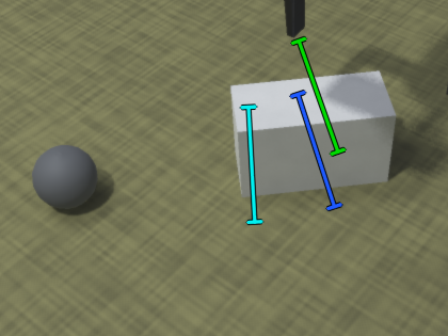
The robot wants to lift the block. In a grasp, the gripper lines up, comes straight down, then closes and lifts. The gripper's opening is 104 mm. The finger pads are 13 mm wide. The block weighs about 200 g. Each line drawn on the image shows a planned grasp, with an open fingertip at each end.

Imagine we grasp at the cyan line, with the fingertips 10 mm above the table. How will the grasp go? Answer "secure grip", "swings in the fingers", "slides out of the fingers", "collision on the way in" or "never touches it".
secure grip
